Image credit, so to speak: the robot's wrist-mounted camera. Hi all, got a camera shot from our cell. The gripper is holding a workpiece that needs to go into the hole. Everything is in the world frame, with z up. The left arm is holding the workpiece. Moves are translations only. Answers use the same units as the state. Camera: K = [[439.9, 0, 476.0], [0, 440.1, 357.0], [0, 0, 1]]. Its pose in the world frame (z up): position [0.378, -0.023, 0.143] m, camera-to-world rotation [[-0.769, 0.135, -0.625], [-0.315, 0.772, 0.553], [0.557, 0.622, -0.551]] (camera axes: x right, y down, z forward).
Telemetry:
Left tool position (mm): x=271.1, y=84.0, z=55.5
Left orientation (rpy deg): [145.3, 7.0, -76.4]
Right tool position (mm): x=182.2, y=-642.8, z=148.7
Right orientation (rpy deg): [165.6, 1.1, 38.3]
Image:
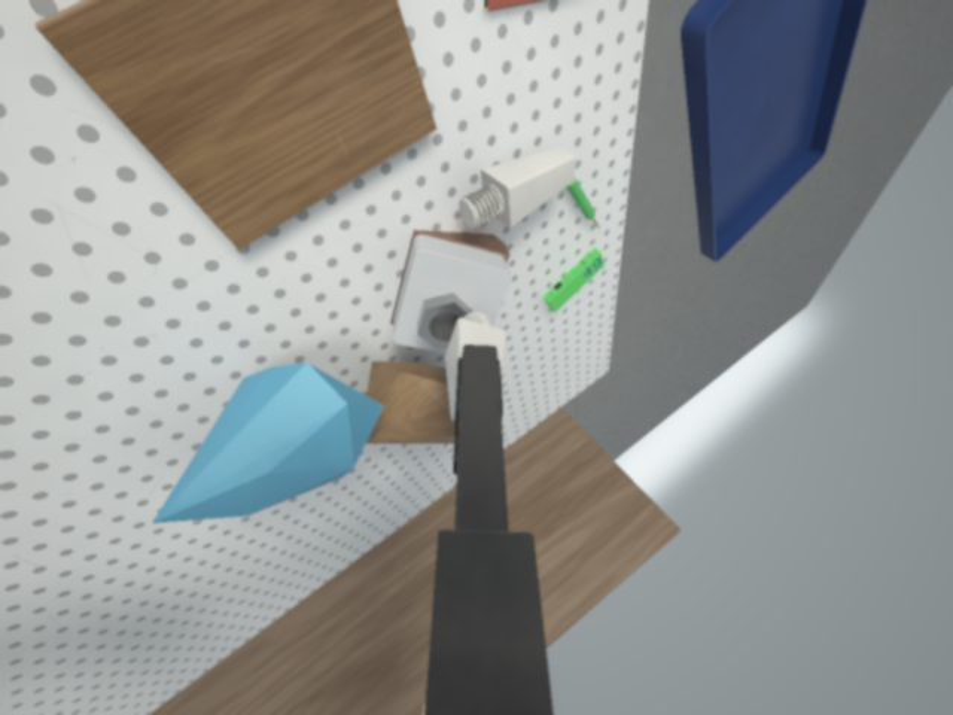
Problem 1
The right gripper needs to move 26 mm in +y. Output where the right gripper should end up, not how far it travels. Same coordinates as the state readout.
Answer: x=182.2, y=-616.8, z=148.7

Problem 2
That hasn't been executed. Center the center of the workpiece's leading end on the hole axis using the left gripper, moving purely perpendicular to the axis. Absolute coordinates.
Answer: x=282.5, y=90.9, z=49.5
